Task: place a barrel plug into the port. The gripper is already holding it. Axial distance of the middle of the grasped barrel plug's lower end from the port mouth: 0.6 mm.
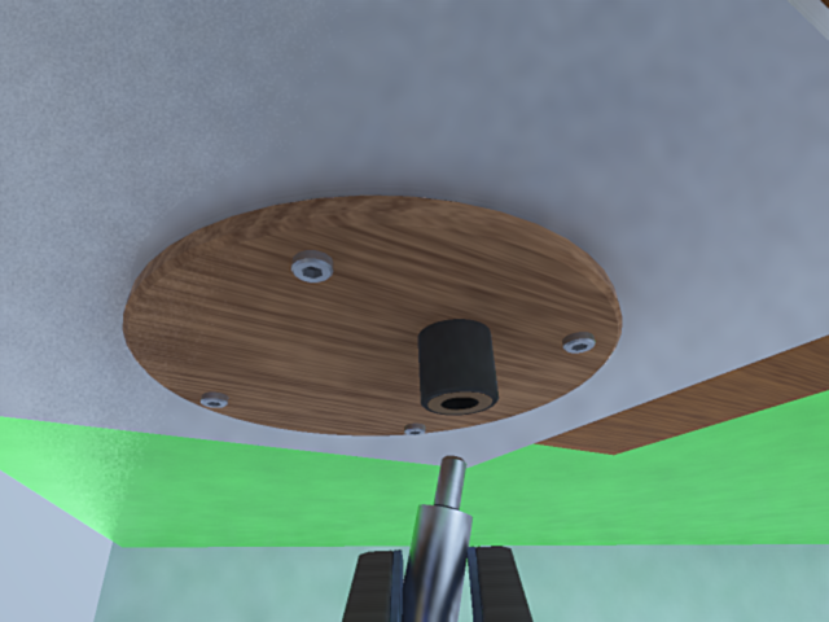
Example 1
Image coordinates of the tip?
(454, 458)
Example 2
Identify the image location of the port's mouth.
(459, 403)
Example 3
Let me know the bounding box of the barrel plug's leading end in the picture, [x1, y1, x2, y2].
[445, 455, 463, 460]
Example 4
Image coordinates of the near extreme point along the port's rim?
(459, 396)
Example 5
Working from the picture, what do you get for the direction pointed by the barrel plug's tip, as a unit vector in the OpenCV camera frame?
[0.21, -0.85, 0.48]
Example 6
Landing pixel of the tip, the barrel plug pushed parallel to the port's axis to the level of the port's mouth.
(454, 455)
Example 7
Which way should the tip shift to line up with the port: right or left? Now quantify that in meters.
right, 0.0017 m
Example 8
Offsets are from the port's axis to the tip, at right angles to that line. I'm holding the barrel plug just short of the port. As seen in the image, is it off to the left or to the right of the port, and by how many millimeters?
To the left, 1.7 mm
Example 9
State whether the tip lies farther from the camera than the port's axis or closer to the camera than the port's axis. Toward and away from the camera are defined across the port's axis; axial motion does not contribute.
farther
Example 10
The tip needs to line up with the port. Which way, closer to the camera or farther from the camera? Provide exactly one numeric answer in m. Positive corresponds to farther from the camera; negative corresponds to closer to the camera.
-0.0325
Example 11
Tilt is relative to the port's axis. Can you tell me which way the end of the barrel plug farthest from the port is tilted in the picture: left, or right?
Left
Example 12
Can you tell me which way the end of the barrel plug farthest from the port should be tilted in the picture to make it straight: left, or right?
Right
